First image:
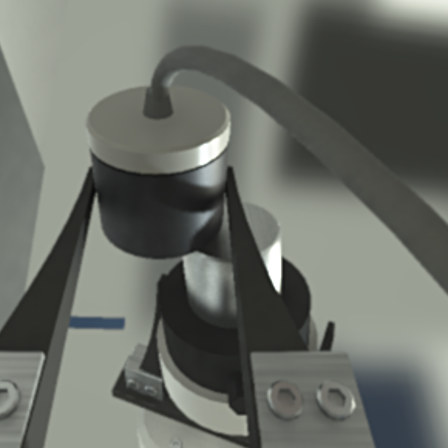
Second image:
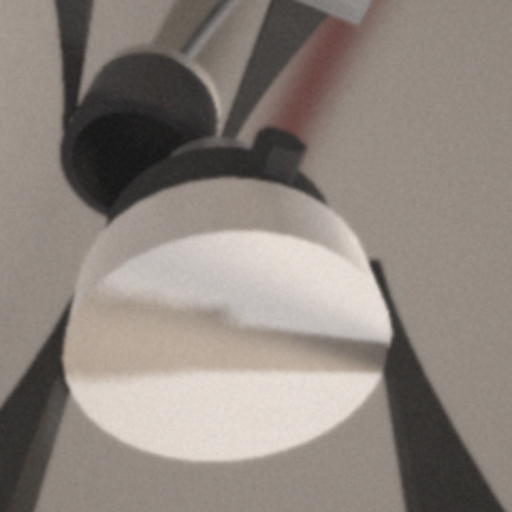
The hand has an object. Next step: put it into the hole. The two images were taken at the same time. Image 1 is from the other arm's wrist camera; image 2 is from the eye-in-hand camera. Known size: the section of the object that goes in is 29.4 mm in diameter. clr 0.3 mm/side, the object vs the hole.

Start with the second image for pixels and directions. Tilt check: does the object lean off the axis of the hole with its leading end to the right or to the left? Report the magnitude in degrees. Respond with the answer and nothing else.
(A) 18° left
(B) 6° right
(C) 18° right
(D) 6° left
D
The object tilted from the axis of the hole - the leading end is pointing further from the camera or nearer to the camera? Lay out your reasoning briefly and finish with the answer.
Leading end at (217, 189)
50 mm back along its center line: (230, 334)
If it were straight, that would be at (196, 349)
The difference has a component of 19.3 px nearer to the camera
At about 3.79 px/mm, that's 19.3 / 3.79 = 5.1 mm
Its back end leans asin(5.1 / 50) = 6° that way, so its leading end points further from the camera
=> Further
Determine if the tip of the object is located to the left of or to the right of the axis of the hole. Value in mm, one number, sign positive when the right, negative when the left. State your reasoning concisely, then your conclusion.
Leading end at (217, 189), hole at (135, 168)
Gap along the axis ≈ 2.6 mm
Pushed straight in, it lands at (218, 183)
Its miss has a component of 83.4 px to the right
Scale that way ≈ 4.18 px/mm
Offset = 83.4 / 4.18 = 20.0 mm
=> 20.0
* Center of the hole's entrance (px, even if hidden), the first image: (162, 214)
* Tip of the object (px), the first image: (229, 227)
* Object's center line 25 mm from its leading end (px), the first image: (233, 290)
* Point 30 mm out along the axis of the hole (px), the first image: (165, 282)
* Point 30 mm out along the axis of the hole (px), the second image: (109, 248)
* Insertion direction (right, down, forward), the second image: [-0.01, -0.65, 0.76]
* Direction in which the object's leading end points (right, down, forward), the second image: [-0.14, -0.60, 0.79]
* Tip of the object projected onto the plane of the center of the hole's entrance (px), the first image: (230, 220)
